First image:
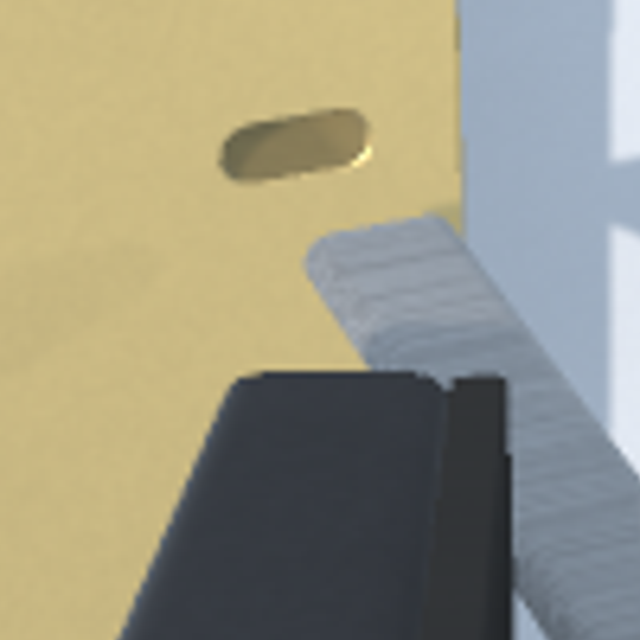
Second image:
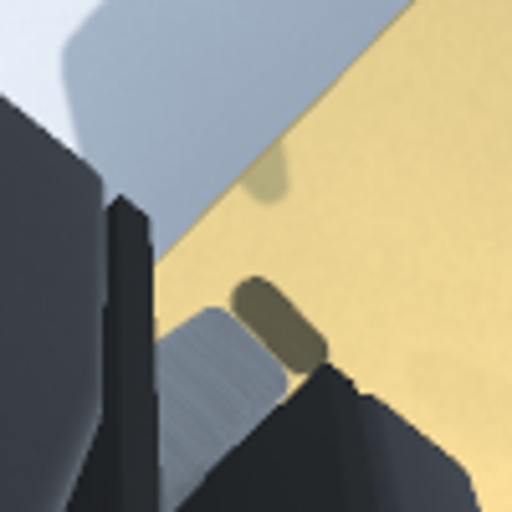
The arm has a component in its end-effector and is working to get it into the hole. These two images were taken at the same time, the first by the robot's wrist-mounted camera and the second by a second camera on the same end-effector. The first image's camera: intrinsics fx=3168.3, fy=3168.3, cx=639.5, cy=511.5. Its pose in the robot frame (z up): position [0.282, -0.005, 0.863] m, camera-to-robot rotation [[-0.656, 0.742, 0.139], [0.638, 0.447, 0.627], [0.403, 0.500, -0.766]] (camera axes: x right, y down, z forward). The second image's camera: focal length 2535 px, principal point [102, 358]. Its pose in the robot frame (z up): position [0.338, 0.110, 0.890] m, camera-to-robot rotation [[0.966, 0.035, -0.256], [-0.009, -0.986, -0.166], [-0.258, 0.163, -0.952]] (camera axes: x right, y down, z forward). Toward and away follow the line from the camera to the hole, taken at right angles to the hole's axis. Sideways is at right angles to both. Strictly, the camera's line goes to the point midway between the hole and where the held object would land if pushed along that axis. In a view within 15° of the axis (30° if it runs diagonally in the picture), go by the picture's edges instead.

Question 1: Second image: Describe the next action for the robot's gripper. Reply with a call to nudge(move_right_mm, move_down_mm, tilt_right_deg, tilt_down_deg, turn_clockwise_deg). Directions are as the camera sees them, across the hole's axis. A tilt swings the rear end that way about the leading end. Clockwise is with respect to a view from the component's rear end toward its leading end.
nudge(0.1, 0.0, -2, 1, 0)
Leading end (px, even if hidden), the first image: [376, 245]
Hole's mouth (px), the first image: [297, 147]
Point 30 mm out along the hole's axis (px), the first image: [501, 410]
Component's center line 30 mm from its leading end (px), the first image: [600, 563]
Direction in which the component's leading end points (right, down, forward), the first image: [-0.39, -0.53, 0.75]
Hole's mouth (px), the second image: [279, 326]
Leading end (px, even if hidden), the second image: [241, 355]
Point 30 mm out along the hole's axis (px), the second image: [183, 401]
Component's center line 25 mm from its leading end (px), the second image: [165, 418]
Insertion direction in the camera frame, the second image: [0.26, -0.16, 0.95]
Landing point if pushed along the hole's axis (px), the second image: [277, 326]
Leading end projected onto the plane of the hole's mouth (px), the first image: [298, 145]
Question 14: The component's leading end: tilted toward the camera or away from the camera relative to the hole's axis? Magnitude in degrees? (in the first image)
Toward, 1°
